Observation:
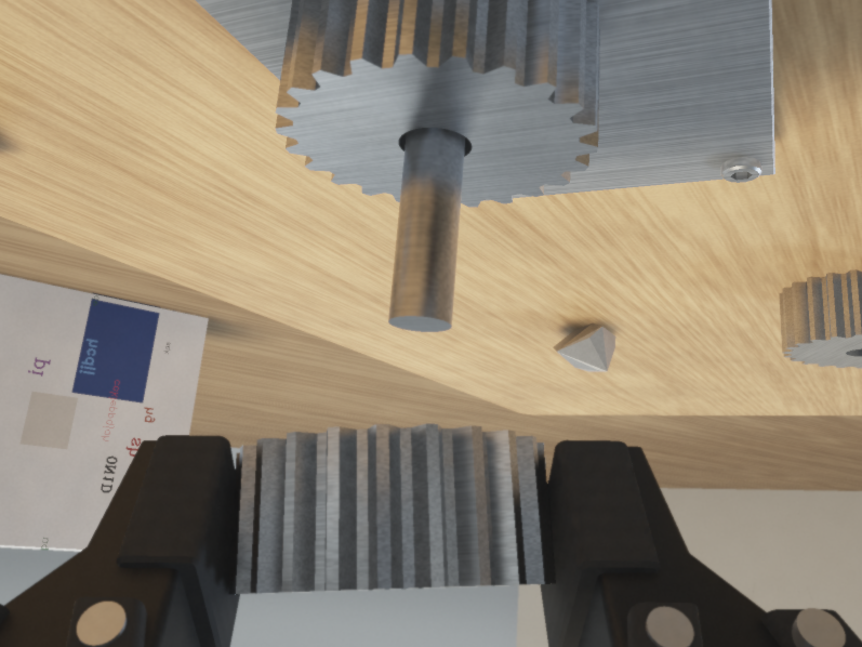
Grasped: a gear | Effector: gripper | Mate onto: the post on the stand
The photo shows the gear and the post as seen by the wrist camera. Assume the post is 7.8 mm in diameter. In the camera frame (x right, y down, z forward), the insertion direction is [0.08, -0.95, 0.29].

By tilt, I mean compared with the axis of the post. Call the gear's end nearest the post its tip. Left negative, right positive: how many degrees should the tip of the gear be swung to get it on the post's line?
6°
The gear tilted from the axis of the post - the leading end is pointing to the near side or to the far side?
far side
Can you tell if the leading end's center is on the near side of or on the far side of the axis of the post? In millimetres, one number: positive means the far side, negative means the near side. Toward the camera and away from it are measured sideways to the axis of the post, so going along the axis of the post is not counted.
17.6
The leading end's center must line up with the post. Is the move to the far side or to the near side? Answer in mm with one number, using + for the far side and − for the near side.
-17.6
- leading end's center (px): (391, 453)
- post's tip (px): (420, 324)
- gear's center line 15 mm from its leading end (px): (393, 569)
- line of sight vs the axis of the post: 76 degrees
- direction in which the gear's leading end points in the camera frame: [-0.03, -0.93, 0.36]
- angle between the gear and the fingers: 31 degrees
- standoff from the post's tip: 14.2 mm
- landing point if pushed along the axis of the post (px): (400, 352)
